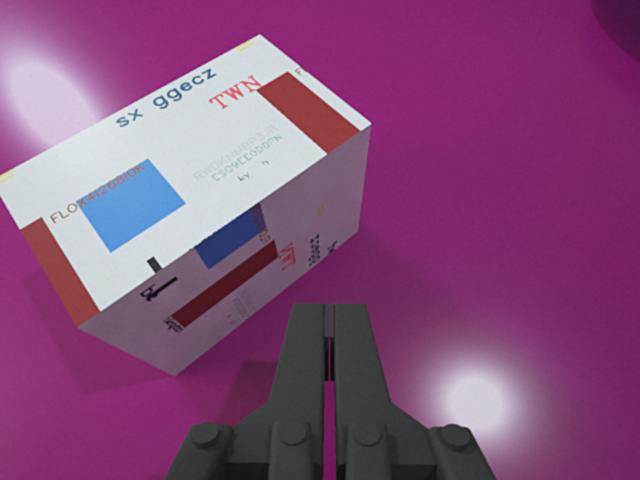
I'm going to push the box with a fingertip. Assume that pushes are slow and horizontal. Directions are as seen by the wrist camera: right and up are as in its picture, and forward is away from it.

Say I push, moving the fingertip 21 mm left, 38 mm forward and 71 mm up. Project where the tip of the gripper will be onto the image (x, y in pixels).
(272, 118)

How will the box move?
It slides, and turns counterclockwise by about 30° (seen from above).

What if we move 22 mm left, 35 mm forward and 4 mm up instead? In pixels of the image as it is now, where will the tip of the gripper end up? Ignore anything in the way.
(268, 293)

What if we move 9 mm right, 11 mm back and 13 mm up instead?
(363, 283)
